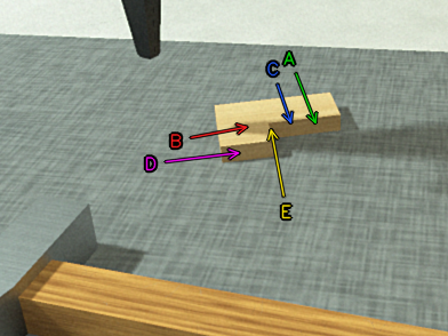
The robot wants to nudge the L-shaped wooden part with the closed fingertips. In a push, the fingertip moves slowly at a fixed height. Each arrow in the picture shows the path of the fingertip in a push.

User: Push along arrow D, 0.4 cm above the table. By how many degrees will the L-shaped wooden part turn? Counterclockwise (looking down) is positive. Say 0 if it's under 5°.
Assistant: 14

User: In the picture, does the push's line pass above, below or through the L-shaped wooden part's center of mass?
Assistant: Below it

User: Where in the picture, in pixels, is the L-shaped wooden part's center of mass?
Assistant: [270, 122]

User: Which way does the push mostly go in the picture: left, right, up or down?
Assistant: right
